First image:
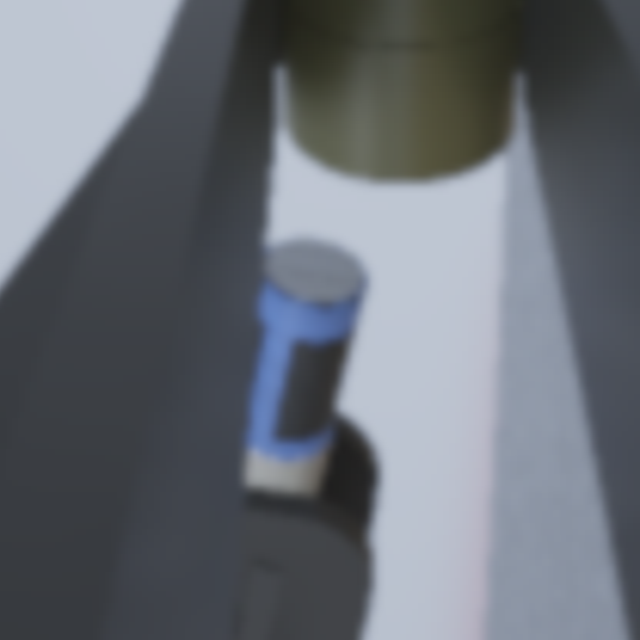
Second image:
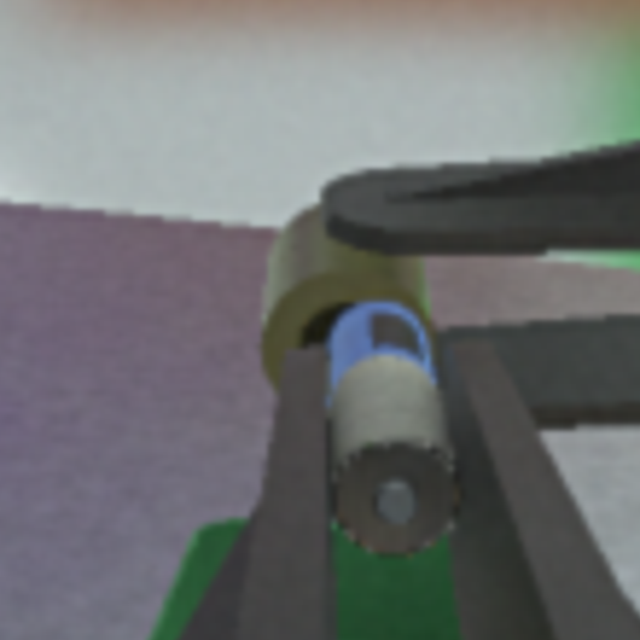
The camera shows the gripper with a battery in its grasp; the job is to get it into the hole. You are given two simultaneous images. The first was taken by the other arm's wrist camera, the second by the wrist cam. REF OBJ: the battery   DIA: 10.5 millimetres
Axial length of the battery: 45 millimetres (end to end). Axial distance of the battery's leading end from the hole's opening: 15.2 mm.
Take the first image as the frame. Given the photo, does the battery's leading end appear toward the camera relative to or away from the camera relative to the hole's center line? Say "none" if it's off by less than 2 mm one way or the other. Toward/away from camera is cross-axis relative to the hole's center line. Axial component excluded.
Toward

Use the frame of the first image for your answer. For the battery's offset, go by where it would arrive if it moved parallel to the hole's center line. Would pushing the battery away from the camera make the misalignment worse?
No

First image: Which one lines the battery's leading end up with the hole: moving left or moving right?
Right
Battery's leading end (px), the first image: (314, 269)
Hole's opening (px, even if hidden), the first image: (400, 117)
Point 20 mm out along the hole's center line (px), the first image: (397, 288)
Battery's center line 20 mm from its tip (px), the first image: (282, 417)
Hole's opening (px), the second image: (347, 349)
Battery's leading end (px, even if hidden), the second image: (377, 347)
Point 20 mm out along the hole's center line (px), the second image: (349, 432)
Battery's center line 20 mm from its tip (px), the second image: (384, 405)
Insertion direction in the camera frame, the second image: [-0.01, -0.48, 0.88]
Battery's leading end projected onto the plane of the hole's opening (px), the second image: (374, 290)
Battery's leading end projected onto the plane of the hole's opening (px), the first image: (312, 136)

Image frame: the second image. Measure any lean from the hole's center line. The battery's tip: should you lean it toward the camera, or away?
toward

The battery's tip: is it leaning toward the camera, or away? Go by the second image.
away
